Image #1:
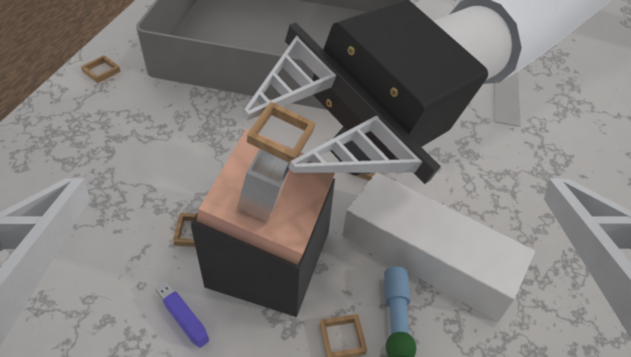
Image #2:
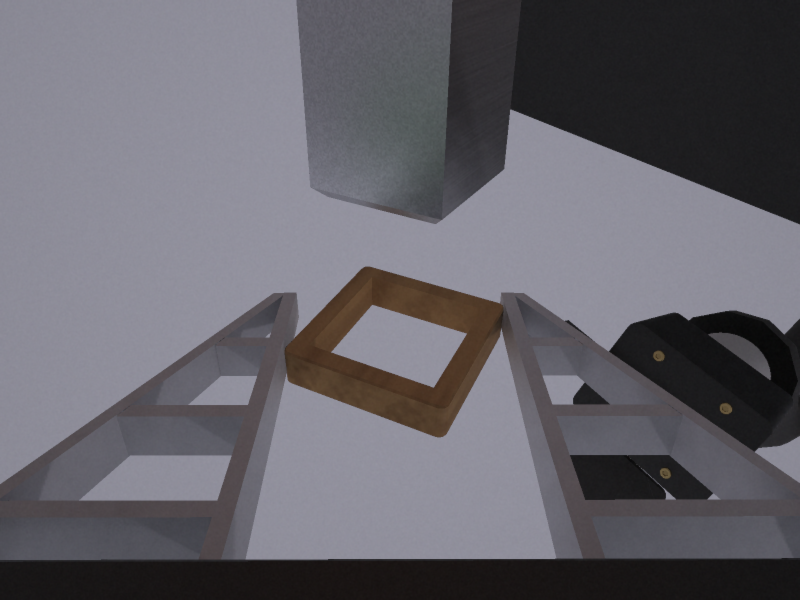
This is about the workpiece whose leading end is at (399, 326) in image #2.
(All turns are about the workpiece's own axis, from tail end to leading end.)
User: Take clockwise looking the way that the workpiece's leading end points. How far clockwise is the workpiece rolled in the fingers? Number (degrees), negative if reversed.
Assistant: -26

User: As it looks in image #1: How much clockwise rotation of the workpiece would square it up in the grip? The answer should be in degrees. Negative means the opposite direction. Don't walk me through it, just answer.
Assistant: 26

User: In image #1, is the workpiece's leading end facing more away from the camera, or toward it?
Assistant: Away

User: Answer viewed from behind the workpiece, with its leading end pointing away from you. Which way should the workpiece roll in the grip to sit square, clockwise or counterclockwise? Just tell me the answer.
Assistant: Clockwise

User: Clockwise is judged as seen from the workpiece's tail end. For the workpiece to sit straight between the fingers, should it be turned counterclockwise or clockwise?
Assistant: Clockwise
